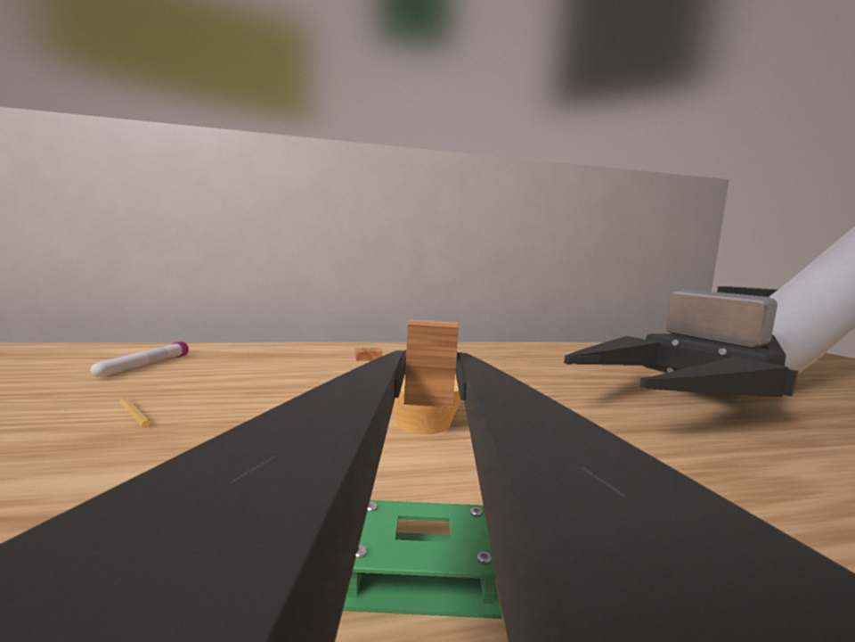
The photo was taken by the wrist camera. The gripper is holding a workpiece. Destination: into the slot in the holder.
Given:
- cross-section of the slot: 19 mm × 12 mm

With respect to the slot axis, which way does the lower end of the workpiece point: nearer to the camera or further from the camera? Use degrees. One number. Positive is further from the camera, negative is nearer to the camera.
-0.1
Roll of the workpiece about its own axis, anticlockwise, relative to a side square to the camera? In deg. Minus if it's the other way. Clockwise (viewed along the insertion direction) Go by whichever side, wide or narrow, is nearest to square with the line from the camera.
0.5
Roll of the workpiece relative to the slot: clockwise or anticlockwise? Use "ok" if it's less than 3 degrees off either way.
ok
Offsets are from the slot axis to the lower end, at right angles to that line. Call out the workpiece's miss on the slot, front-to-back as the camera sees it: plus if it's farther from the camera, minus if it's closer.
+11.9 mm
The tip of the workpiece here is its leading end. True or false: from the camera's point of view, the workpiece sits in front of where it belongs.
False
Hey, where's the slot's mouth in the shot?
[423, 528]
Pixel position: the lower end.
[428, 400]
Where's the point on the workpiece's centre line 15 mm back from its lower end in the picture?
[430, 361]
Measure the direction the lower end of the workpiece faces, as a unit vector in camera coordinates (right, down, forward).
[-0.06, 0.99, 0.15]
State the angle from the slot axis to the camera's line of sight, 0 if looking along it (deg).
51.4
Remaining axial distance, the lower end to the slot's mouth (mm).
42.7 mm
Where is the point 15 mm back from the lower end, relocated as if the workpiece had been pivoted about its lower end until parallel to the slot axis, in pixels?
[430, 361]
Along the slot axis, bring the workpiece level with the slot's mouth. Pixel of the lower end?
[424, 506]
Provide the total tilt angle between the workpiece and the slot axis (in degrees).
1.2
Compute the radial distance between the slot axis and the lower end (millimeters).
11.9
